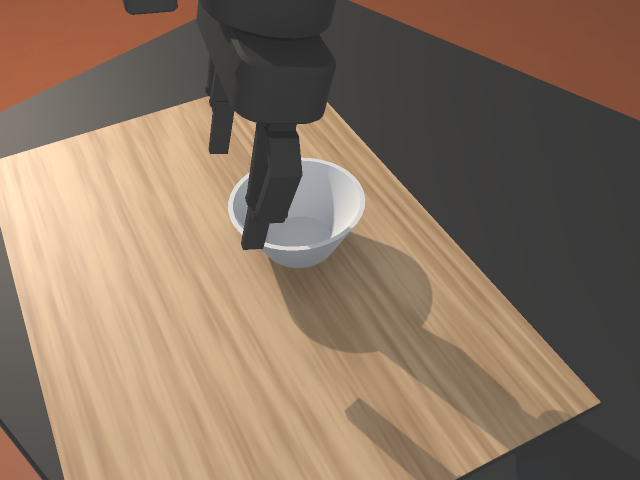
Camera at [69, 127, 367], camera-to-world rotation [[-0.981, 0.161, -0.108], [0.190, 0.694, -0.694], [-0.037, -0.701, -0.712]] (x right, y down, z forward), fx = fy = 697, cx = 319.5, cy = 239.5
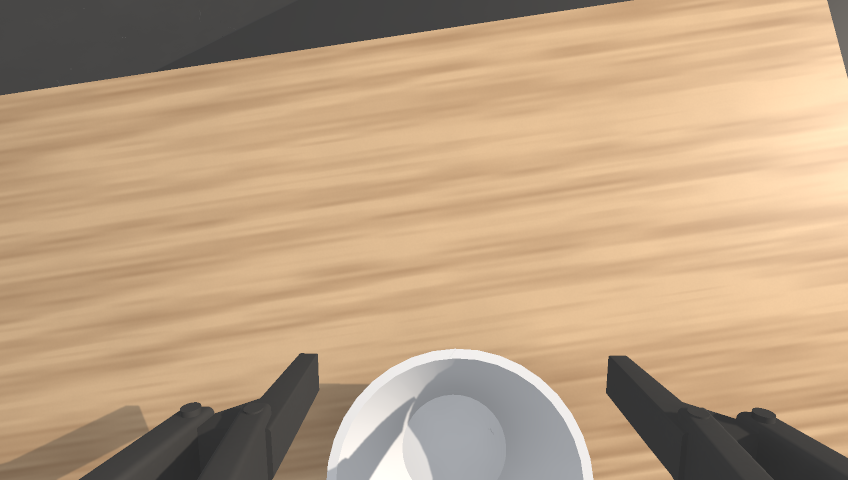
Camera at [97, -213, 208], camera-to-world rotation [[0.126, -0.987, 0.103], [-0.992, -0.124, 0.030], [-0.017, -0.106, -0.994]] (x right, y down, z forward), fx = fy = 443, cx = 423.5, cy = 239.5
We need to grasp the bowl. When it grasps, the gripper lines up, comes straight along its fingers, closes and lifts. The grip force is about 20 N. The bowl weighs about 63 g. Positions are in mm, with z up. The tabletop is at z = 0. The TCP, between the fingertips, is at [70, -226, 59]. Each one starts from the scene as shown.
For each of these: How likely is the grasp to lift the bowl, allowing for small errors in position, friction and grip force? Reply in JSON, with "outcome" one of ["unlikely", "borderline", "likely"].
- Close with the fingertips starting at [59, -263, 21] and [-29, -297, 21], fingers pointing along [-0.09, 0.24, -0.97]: {"outcome": "unlikely"}
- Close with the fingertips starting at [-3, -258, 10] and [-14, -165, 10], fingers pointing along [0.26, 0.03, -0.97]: {"outcome": "unlikely"}
